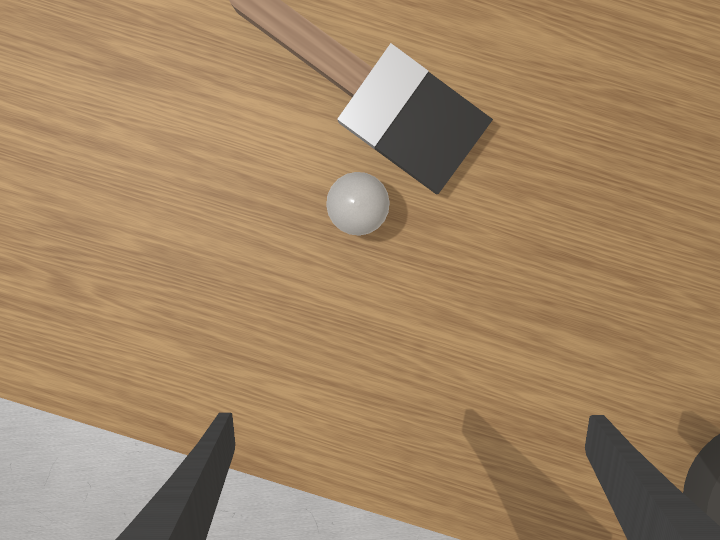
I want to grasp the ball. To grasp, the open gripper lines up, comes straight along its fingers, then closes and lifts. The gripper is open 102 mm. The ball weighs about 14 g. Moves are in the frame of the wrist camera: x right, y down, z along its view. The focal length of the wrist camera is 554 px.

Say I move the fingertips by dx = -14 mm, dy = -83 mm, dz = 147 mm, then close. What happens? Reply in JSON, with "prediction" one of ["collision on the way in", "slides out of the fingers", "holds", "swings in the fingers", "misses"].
{"prediction": "holds"}

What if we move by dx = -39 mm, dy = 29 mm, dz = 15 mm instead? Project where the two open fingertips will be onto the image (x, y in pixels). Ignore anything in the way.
[120, 508] and [442, 511]

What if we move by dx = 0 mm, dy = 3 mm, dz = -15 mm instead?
[221, 456] and [610, 460]

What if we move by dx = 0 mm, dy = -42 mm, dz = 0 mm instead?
[233, 285] and [587, 286]

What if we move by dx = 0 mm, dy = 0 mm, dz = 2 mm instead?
[235, 426] and [584, 429]

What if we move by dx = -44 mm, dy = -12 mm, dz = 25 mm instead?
[118, 373] and [422, 375]
